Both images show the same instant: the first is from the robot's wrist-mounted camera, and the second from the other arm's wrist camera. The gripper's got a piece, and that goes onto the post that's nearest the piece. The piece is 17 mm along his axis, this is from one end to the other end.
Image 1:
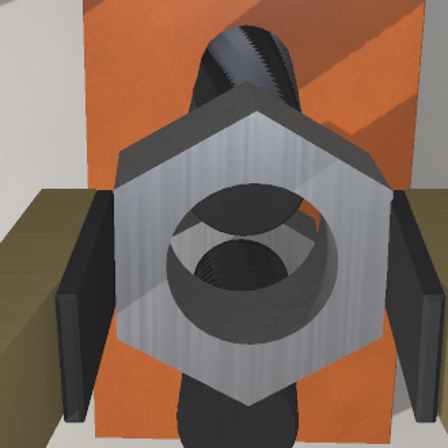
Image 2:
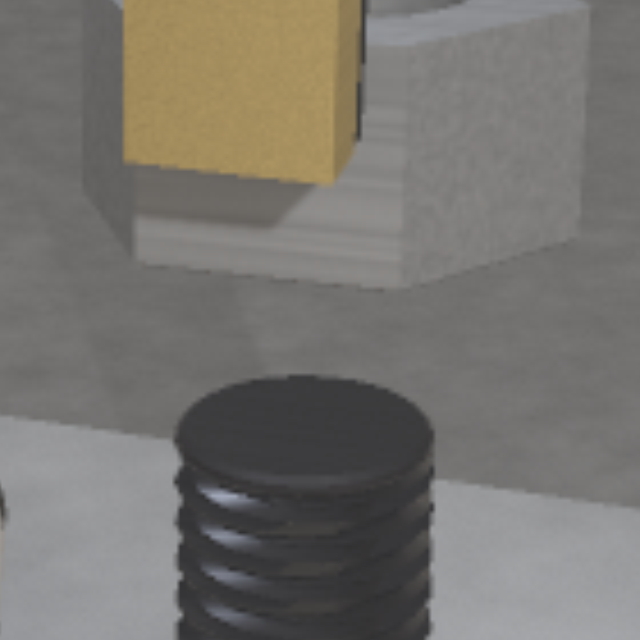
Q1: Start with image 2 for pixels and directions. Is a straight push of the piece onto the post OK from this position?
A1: No. Tilt the piece's rear end 4 degrees to the near side, pivoting on its leading end. Move the piece 1.3 mm left. Then guide it straight on.

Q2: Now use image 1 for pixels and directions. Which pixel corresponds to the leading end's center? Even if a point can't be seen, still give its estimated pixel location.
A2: (243, 219)

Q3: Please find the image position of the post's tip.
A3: (244, 174)

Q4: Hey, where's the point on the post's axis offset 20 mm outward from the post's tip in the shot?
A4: (243, 218)

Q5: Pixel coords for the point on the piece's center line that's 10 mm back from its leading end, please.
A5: (248, 245)

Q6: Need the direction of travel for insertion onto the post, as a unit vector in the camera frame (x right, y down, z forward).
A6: [0.00, -0.36, 0.93]

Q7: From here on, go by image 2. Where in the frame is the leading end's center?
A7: (323, 216)

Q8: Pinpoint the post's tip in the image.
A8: (304, 424)

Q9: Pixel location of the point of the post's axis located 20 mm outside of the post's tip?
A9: (306, 171)

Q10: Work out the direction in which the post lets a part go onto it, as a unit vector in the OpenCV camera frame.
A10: [0.01, 0.94, 0.35]

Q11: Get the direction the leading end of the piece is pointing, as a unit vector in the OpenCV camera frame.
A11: [-0.01, 0.96, 0.29]

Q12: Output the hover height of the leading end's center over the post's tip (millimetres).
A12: 16.6 mm

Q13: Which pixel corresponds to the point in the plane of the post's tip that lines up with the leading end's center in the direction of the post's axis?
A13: (321, 425)

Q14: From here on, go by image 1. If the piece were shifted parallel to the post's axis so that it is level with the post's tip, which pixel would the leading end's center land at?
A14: (244, 183)

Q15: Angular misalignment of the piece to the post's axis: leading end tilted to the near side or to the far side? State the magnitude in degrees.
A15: 0 degrees
